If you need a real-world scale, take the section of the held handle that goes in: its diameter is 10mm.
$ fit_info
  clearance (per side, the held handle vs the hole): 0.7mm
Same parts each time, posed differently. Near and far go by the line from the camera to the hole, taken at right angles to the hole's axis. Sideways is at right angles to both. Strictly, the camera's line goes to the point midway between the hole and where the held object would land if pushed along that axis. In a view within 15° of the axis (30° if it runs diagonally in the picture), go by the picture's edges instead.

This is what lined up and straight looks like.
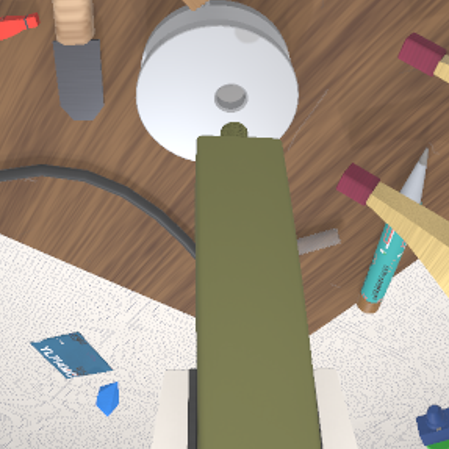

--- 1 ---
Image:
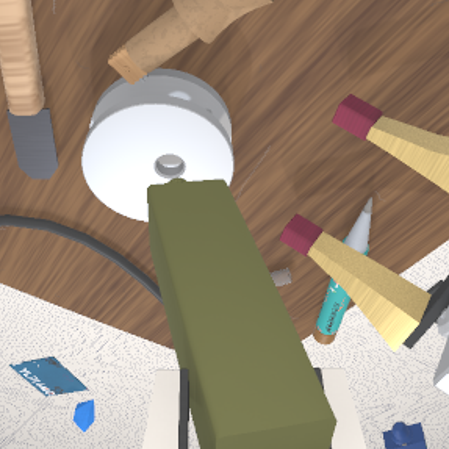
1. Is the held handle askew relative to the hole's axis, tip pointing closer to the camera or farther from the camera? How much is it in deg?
Farther, 15.6 deg
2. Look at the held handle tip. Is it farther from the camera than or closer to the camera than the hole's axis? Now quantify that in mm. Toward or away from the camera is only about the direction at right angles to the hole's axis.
Closer, 7.2 mm
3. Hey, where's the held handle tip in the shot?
(177, 188)
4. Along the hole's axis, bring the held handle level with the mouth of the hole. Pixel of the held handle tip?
(179, 153)

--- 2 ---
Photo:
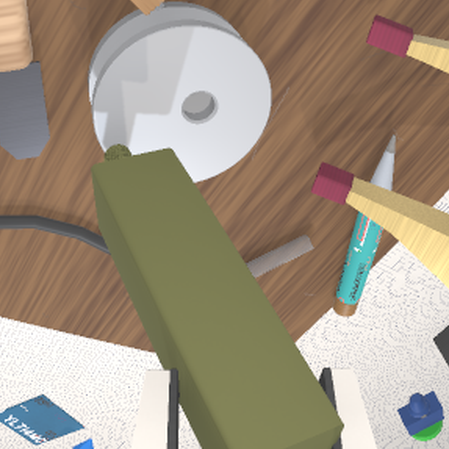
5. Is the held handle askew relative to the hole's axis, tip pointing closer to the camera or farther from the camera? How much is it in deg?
Closer, 2.2 deg
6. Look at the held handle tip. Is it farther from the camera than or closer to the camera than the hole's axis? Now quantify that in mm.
Farther, 5.9 mm
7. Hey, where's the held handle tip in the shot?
(116, 155)
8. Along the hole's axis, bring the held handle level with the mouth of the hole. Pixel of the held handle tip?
(115, 151)

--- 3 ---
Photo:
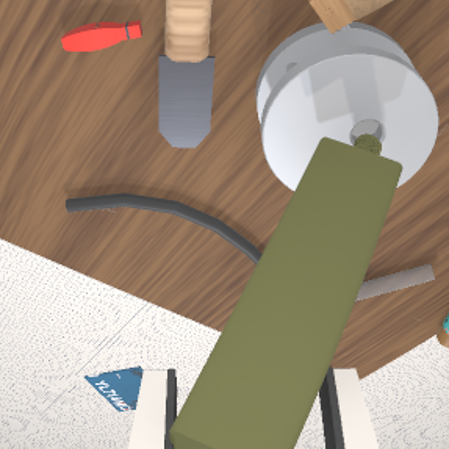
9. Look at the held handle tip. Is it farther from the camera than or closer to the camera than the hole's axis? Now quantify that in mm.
Farther, 1.9 mm
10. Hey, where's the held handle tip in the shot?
(368, 145)
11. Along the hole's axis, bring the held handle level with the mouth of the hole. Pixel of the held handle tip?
(366, 140)

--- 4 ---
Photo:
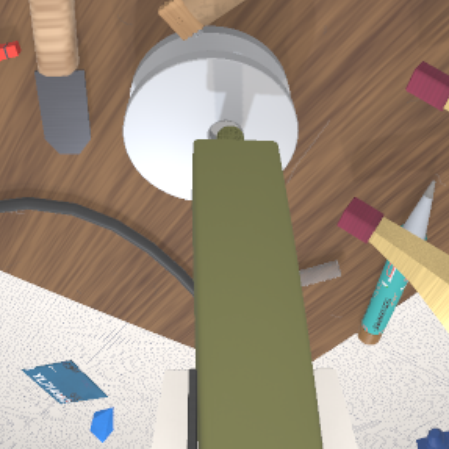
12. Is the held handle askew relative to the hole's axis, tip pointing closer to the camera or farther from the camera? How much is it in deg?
Farther, 1.0 deg
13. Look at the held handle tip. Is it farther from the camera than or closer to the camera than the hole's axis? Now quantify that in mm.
Closer, 1.2 mm
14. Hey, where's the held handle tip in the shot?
(229, 136)
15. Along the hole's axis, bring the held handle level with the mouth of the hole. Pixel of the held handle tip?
(229, 132)

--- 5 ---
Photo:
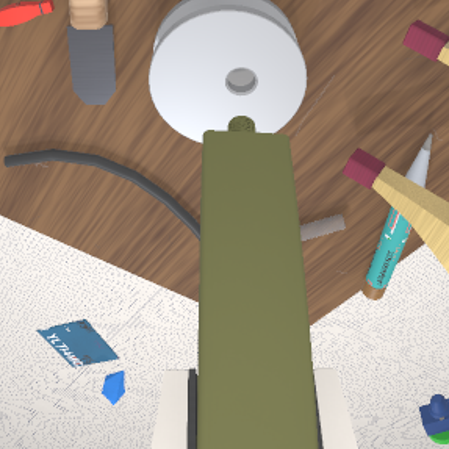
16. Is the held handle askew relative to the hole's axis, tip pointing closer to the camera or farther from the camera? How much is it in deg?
Closer, 1.4 deg
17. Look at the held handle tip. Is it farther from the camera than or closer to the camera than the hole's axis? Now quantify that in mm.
Closer, 0.4 mm
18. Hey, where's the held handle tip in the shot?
(241, 126)
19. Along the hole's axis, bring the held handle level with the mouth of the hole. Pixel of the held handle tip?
(236, 81)

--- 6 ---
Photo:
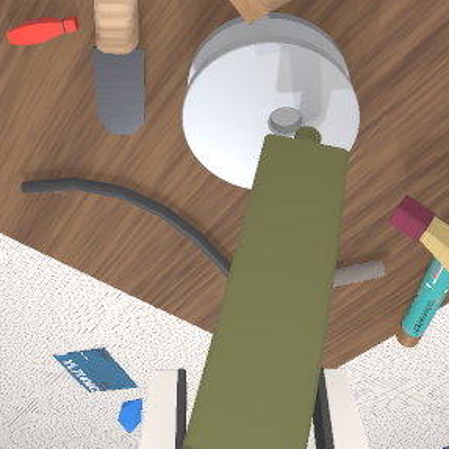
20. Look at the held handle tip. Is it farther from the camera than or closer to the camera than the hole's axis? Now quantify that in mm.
Farther, 4.1 mm
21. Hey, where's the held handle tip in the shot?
(308, 136)
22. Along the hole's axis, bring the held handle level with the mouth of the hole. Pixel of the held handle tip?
(307, 130)
